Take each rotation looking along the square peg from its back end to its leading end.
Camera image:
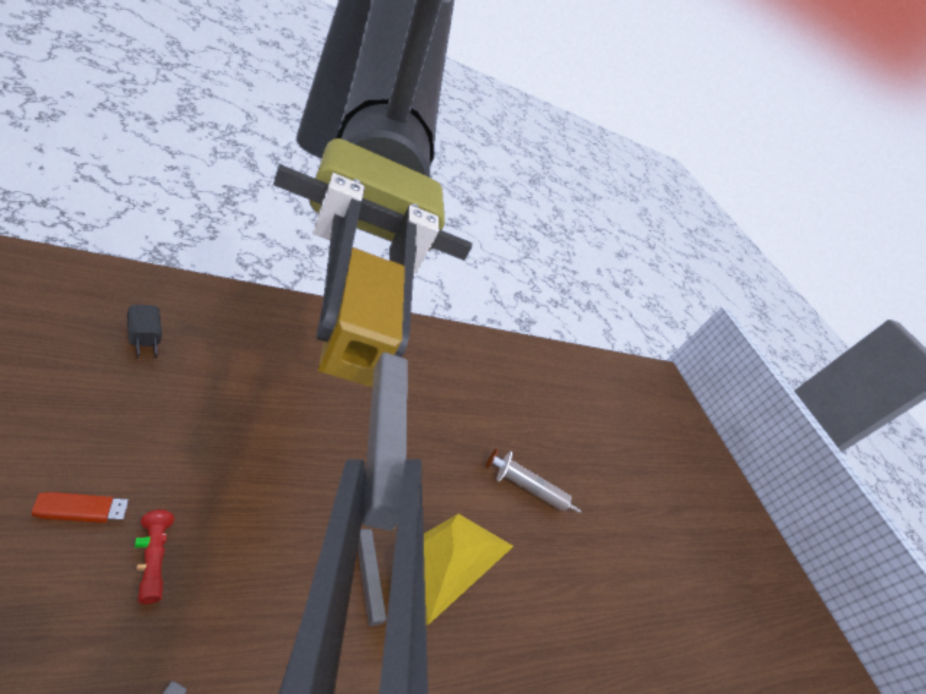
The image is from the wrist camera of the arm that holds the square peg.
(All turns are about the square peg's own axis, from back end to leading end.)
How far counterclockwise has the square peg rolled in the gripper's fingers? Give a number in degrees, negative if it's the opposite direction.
-25
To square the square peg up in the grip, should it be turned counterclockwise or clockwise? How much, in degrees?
counterclockwise, 25 degrees
